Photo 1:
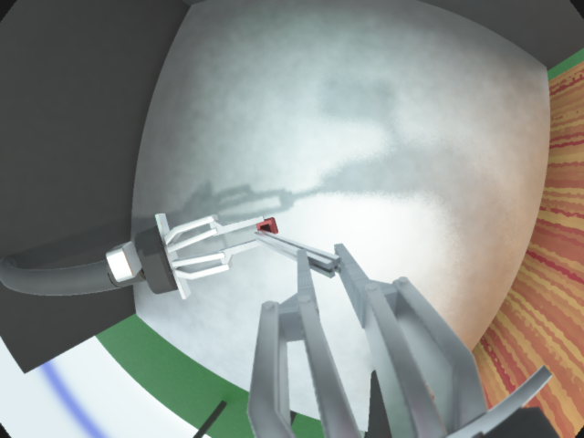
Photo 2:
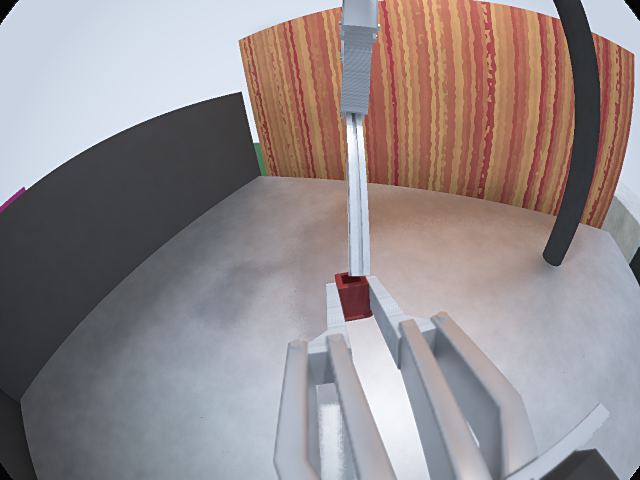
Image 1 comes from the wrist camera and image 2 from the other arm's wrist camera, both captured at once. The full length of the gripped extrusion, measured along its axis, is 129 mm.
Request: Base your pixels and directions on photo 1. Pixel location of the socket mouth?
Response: [265, 229]
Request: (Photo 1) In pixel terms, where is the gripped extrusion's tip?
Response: [258, 235]
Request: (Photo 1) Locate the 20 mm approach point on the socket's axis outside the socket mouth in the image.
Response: [262, 231]
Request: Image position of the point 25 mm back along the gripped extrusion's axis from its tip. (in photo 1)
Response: [267, 239]
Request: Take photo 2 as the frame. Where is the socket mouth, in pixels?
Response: [350, 278]
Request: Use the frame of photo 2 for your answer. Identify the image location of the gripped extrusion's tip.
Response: [359, 275]
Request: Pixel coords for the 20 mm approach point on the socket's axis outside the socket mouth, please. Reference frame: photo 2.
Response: [347, 246]
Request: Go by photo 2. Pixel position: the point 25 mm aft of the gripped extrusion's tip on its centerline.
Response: [358, 231]
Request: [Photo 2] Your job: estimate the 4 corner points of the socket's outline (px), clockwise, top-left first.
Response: [340, 275], [358, 272], [361, 281], [343, 284]
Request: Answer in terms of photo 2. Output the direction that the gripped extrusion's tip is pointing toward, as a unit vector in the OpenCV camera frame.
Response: [0.00, 0.99, -0.15]
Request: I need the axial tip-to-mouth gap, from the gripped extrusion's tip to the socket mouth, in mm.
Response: 5.2
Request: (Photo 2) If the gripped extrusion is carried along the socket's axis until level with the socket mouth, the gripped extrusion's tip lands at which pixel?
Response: [359, 283]
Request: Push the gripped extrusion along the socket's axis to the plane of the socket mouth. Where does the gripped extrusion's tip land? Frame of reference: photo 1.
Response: [259, 234]
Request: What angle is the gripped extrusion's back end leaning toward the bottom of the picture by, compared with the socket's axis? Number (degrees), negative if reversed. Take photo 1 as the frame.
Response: +1
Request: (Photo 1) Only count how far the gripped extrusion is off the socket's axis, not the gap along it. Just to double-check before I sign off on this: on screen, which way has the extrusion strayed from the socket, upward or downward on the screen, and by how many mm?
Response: Downward, 5.9 mm
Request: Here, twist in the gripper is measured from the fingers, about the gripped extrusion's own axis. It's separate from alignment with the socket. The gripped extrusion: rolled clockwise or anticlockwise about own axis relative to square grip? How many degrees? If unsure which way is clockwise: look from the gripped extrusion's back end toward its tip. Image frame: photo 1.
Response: 8 degrees anticlockwise
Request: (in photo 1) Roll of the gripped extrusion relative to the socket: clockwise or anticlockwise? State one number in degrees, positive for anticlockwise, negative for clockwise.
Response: +2
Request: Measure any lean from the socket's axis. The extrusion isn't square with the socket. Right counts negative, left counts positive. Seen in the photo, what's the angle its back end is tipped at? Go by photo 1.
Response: -30°
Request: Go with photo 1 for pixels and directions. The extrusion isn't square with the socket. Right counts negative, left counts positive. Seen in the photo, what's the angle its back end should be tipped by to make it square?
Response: 30°
